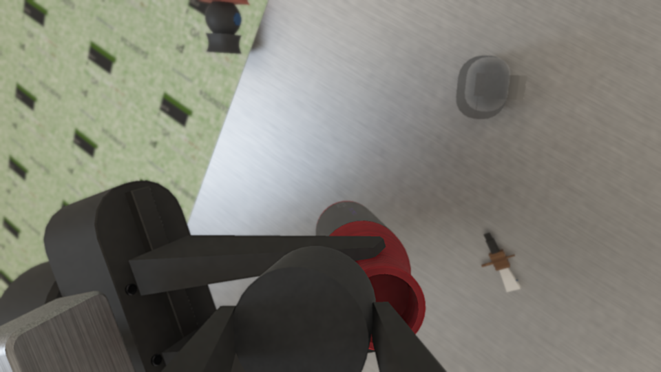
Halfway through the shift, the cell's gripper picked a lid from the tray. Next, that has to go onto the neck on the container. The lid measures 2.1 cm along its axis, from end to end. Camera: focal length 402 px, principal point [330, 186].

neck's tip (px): [382, 309]
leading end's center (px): [318, 302]
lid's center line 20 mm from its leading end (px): [299, 333]
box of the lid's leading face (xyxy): [263, 246, 375, 357]
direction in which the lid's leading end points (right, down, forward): [0.19, -0.08, 0.98]
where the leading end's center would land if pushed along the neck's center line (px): [317, 295]
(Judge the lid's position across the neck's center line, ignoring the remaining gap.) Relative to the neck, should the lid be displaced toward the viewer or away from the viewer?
Away from the viewer
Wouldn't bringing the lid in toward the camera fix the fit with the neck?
No
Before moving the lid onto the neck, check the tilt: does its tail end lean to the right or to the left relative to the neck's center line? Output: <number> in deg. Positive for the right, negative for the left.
-13.2
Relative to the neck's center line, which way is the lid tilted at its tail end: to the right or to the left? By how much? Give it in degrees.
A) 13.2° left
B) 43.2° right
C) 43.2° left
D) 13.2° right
A
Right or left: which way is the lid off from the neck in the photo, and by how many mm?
Left, 18 mm
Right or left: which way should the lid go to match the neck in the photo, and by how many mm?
Right, 18 mm
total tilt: 13.6°
